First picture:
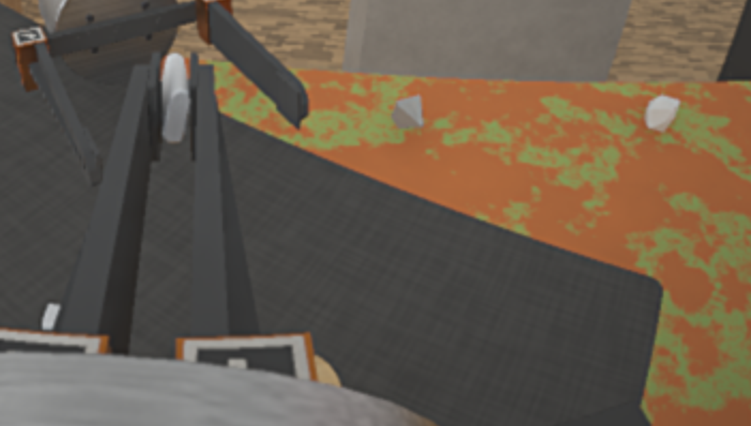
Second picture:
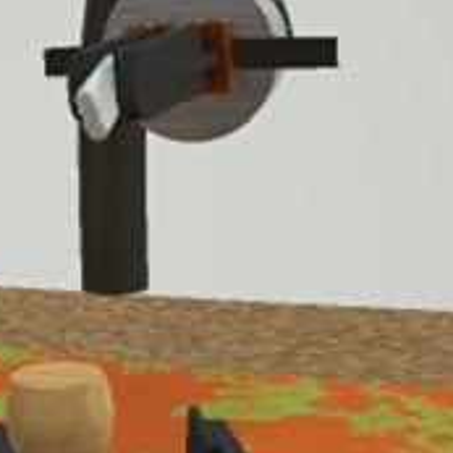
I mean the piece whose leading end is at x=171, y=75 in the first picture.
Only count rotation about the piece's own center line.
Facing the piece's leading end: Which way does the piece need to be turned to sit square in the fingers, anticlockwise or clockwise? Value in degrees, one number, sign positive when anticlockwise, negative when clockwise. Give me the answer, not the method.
-13
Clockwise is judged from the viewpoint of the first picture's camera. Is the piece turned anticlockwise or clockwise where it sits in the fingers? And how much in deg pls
13° clockwise
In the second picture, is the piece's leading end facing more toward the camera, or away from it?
Toward
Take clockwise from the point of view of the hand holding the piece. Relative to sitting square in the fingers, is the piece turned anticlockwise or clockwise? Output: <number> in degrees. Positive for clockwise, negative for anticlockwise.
13
